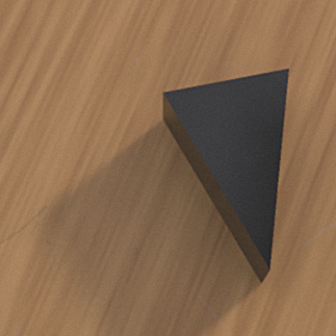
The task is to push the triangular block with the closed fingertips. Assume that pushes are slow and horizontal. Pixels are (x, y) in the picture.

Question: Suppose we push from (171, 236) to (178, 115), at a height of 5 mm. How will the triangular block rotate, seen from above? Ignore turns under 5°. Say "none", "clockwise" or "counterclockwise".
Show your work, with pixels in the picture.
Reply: In the picture, it goes mostly up.
The center of mass is at (237, 153). Projected to the push's height, it's at (235, 160).
The push's line passes left of the center of mass.
Pushing up, left of the center of mass, turns it clockwise.
Answer: clockwise
